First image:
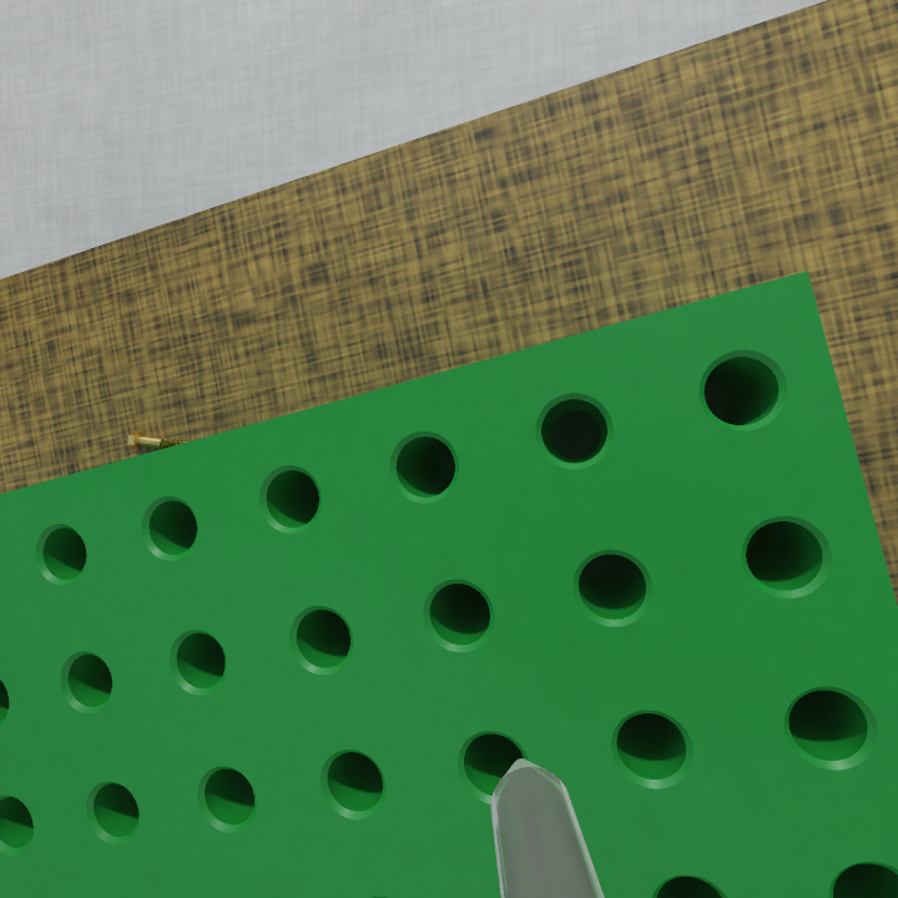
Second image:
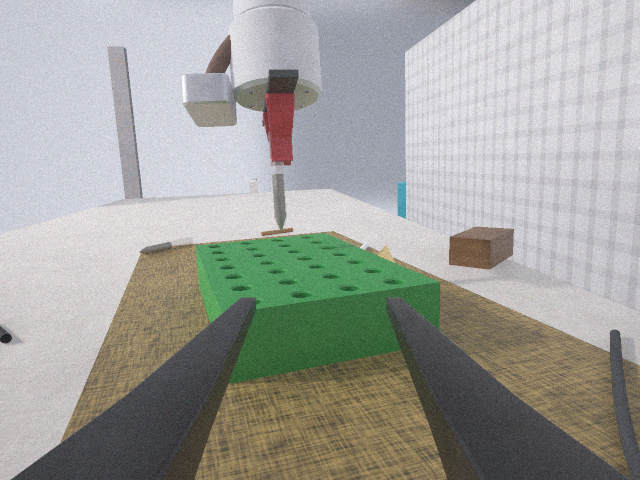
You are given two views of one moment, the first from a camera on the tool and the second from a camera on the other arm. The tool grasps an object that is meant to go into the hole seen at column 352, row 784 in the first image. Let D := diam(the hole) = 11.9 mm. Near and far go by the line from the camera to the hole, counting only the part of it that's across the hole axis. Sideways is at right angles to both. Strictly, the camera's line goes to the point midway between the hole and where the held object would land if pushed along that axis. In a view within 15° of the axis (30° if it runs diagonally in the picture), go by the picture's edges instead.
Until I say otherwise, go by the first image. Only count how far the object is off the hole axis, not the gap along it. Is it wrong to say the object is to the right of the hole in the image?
No

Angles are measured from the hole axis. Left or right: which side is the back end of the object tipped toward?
Right

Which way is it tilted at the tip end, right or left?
left

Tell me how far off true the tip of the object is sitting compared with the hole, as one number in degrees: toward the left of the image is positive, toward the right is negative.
12°

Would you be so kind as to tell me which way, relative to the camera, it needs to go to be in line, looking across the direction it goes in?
Away from the camera

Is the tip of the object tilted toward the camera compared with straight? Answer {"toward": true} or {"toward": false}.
{"toward": false}
